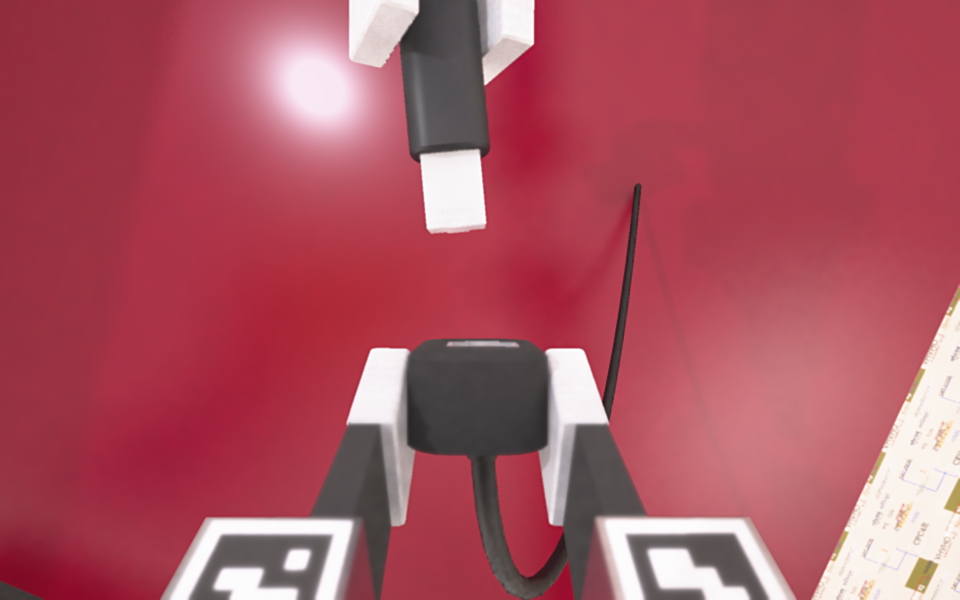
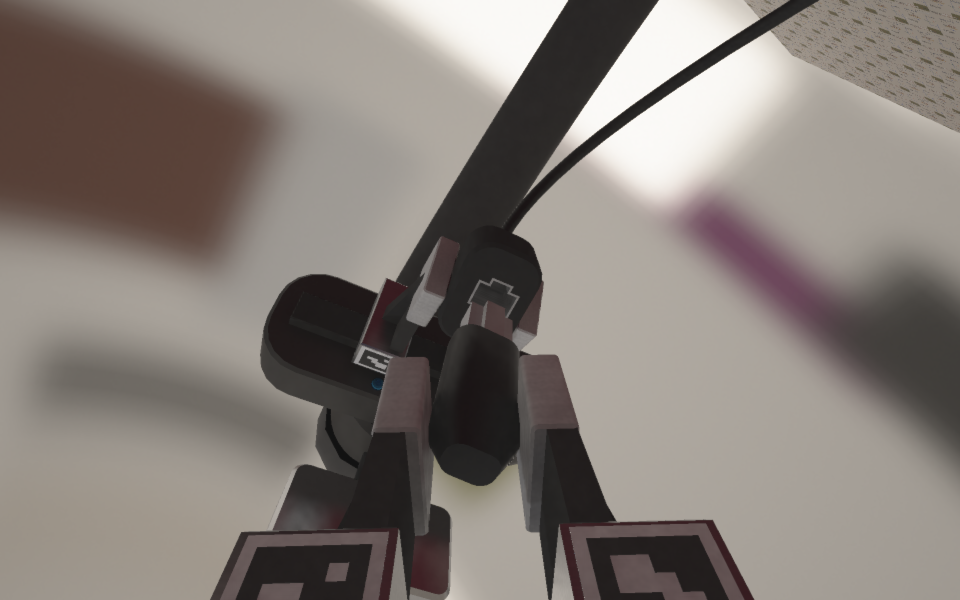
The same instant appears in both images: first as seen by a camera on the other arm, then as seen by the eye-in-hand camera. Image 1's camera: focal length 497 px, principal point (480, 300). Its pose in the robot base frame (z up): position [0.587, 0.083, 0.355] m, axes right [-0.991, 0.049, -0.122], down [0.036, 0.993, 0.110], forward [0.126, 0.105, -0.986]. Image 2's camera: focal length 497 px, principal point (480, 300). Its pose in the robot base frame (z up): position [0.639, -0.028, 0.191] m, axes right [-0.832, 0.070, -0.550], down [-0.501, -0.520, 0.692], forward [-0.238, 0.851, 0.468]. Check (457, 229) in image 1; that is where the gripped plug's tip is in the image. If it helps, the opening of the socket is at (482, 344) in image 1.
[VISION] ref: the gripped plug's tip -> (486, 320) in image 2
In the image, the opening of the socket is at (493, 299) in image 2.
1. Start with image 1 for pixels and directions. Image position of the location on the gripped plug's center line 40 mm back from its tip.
(439, 31)

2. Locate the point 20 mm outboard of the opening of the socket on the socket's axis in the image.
(482, 241)

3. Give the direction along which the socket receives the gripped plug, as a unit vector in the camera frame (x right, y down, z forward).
[0.00, 1.00, -0.01]

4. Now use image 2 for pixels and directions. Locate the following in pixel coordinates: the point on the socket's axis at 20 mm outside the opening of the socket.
(497, 333)

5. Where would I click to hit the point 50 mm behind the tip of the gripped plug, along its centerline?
(470, 460)

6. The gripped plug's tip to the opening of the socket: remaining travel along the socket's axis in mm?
23.1 mm

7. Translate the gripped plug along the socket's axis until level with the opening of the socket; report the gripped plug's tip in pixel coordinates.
(483, 282)

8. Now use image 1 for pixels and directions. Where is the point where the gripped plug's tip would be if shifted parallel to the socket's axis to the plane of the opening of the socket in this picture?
(456, 342)

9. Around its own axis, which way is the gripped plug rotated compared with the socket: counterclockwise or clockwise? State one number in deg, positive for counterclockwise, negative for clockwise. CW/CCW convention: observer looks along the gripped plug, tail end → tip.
0

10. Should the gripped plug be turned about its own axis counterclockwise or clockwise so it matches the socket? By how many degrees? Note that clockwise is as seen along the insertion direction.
0 degrees

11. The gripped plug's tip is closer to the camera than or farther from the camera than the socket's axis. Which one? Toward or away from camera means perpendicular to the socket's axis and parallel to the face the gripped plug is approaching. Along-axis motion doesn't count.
farther

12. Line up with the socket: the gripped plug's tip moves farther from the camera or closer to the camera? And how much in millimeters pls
closer, 4.0 mm

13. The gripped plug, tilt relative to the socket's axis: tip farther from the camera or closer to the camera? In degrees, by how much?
farther, 1 degree

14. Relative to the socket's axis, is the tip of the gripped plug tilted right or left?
right

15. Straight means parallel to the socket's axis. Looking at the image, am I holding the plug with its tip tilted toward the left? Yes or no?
No
